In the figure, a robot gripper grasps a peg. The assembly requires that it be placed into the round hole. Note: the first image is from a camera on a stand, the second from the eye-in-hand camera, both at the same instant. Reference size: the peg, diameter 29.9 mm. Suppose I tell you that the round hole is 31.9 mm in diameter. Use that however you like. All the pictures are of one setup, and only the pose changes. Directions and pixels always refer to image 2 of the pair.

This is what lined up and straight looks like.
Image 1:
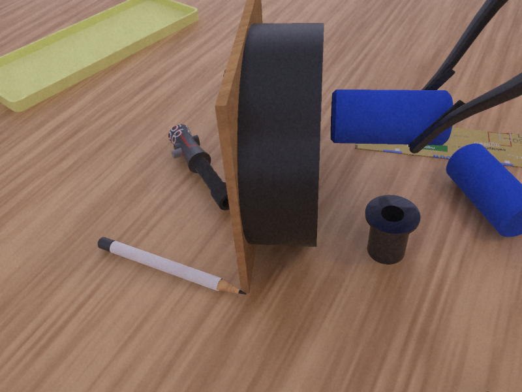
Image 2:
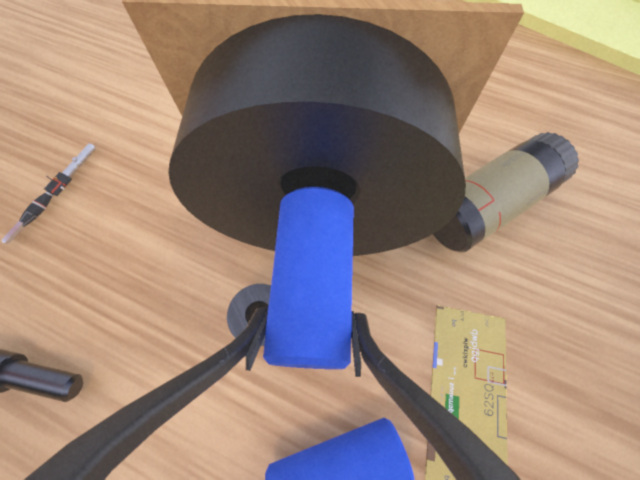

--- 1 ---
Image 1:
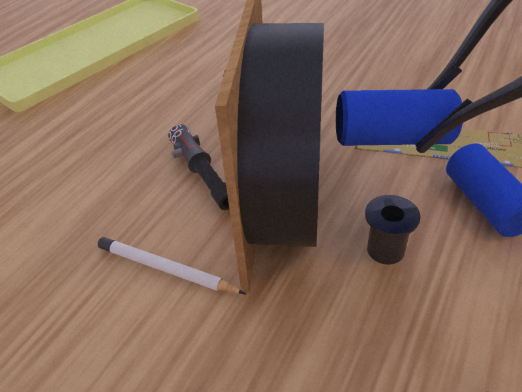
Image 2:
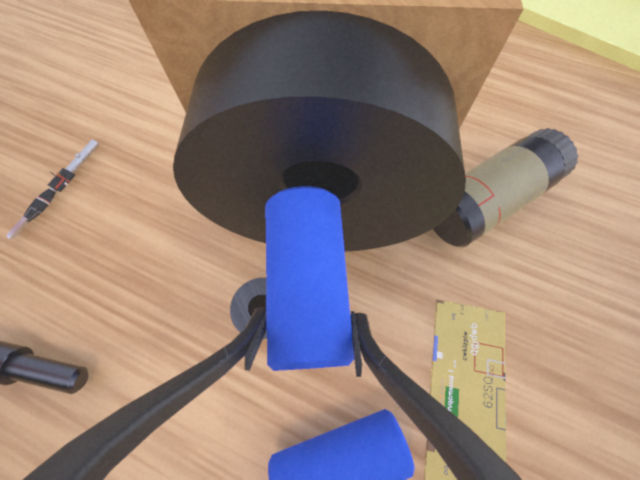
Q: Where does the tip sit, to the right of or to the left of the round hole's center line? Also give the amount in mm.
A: 7 mm left

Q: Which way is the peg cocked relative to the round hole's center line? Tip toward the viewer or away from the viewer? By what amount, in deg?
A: 2° toward
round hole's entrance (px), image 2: [320, 186]
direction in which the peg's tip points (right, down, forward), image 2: [-0.06, -0.94, 0.35]
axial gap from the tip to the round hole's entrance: 10 mm

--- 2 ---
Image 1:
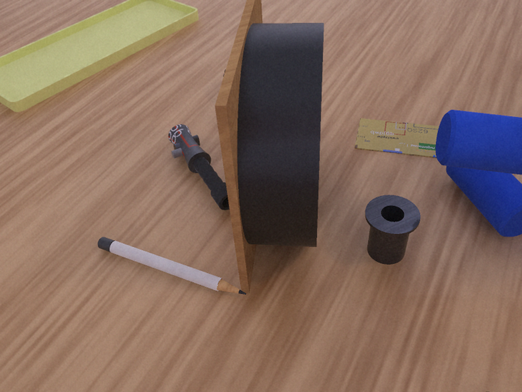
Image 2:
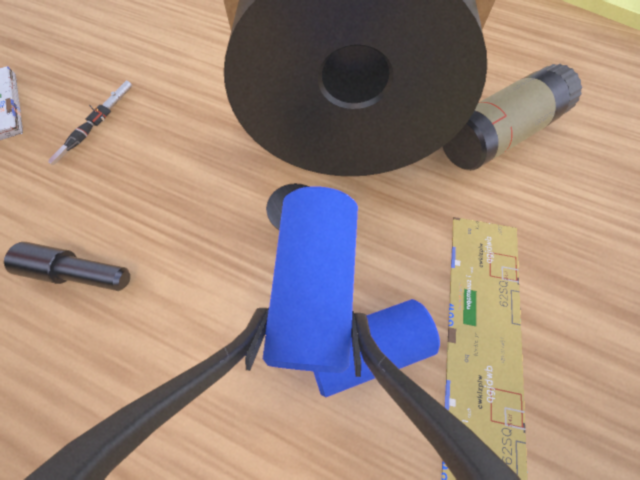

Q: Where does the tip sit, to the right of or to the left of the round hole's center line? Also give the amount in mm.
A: 13 mm left

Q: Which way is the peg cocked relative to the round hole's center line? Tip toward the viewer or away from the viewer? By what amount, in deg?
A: 6° toward
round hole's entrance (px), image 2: [355, 79]
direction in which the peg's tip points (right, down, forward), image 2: [0.09, -0.94, 0.32]
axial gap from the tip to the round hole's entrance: 66 mm

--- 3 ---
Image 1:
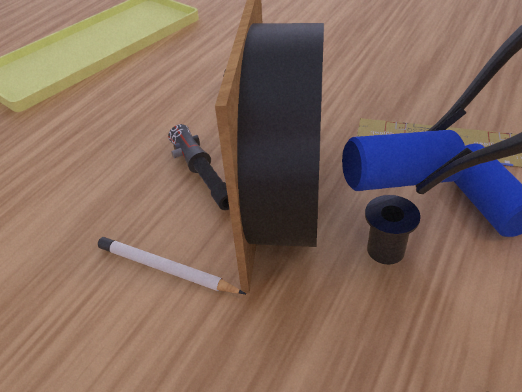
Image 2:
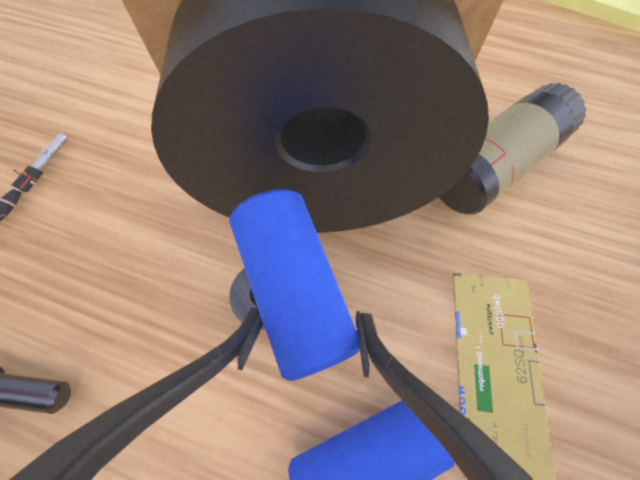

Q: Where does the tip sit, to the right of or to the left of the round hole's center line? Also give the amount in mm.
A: 22 mm left

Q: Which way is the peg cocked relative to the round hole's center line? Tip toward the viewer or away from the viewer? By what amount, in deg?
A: 7° toward
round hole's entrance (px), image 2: [323, 143]
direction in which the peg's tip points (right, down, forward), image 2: [-0.37, -0.90, 0.25]
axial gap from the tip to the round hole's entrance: 17 mm
